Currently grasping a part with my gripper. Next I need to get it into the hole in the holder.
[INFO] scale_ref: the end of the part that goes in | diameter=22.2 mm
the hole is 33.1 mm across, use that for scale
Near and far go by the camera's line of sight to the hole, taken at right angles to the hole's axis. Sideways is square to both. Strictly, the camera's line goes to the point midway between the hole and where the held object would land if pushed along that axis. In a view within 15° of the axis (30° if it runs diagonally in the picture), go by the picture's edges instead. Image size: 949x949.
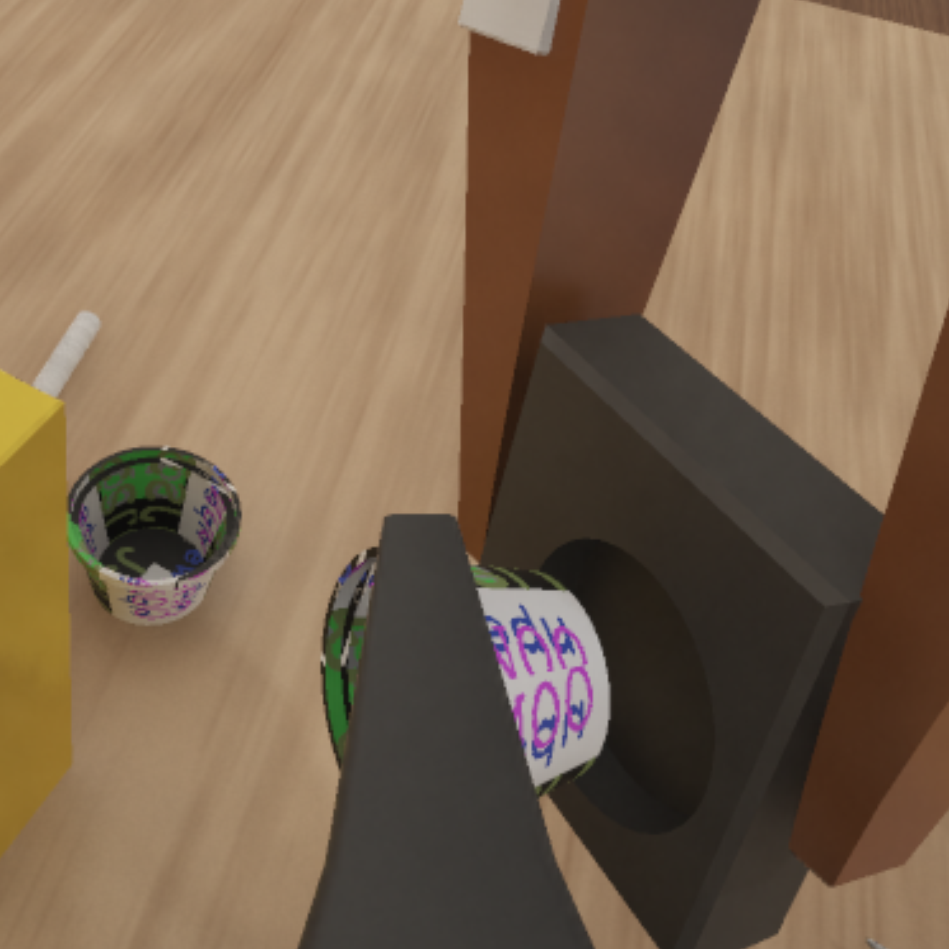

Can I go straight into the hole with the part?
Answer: No. Swing the part's tail end 3 deg toward the bottom of the picture and 4 deg to the far side, pivoting on its leading end. Move the part 4 mm to the far side. Then guide it straight in.
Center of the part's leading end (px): (540, 673)
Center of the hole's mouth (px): (611, 683)
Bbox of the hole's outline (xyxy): [525, 538, 714, 834]
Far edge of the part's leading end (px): (484, 690)
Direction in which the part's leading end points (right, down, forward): [0.85, 0.00, 0.52]
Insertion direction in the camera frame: [0.87, -0.08, 0.48]
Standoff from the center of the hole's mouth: 11 mm
